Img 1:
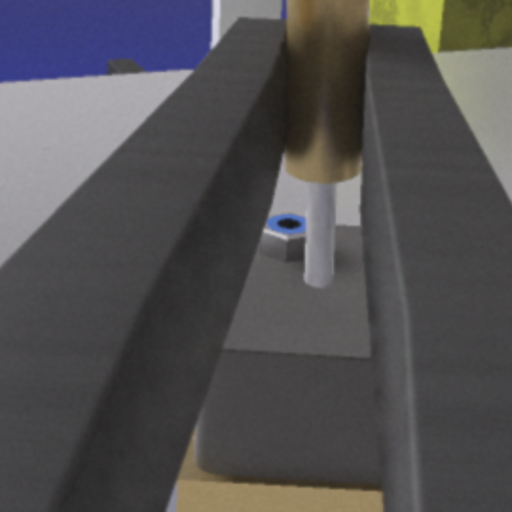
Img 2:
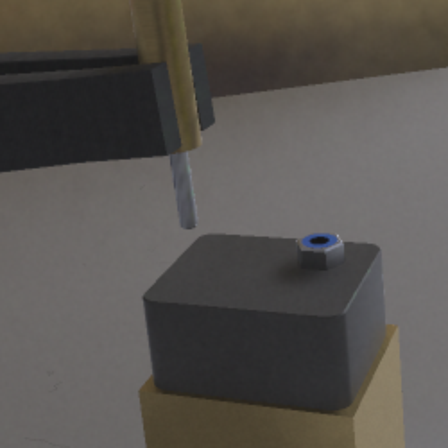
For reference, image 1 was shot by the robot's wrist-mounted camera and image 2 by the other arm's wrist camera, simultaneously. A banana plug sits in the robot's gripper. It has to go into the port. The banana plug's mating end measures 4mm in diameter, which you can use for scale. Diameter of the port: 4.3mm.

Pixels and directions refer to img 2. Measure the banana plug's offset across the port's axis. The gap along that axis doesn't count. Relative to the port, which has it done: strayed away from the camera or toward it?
away
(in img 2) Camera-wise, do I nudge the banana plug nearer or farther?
nearer
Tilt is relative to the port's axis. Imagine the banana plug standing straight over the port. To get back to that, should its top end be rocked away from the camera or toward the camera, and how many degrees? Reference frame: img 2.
Toward the camera, 3 degrees.
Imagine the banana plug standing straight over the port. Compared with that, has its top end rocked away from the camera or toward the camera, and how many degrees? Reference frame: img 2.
Away from the camera, 3 degrees.
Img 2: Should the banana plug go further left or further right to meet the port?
right
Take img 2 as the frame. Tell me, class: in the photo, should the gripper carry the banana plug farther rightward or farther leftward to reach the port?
It should carry it farther rightward.
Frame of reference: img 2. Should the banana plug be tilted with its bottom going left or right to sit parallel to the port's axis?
left
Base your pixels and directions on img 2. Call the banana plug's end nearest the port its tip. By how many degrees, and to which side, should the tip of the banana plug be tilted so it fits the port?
2° to the left
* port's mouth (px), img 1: (289,223)
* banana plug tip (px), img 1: (318,283)
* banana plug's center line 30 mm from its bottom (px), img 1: (325,83)
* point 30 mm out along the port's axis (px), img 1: (300,53)
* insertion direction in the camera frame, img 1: [-0.08, 0.96, 0.26]
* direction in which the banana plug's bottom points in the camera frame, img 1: [-0.05, 0.95, 0.31]
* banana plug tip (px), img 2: (189,227)
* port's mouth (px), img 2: (319,240)
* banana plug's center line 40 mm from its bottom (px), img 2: (161,44)
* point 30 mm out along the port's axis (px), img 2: (309,104)
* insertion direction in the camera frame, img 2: [0.10, 0.95, 0.30]
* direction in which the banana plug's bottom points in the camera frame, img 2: [0.14, 0.96, 0.25]
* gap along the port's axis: 3.9 mm
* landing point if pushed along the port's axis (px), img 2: (191,243)
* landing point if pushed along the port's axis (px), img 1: (316,307)
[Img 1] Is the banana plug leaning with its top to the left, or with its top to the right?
Top to the left
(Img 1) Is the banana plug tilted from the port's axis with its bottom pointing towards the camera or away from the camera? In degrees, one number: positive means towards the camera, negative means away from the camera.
-3
